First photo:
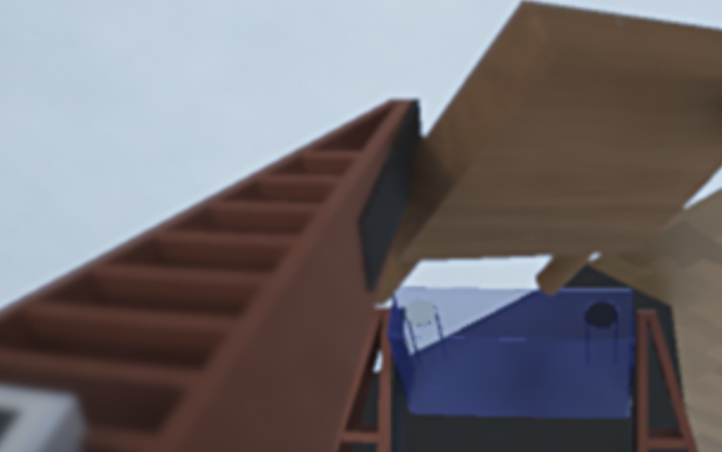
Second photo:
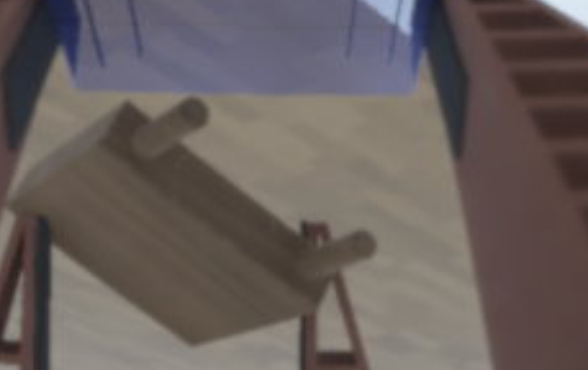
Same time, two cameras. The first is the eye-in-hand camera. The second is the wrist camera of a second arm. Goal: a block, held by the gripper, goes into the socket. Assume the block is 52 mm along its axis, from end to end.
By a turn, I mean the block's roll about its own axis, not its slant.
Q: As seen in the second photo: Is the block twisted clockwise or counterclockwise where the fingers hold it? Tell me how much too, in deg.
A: clockwise, 27°

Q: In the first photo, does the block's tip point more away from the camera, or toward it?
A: away

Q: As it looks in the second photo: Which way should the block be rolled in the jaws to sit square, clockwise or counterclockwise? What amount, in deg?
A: counterclockwise, 27°

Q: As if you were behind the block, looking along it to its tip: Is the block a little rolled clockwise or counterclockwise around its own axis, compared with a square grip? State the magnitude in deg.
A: counterclockwise, 27°

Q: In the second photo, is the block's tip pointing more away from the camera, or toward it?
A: toward
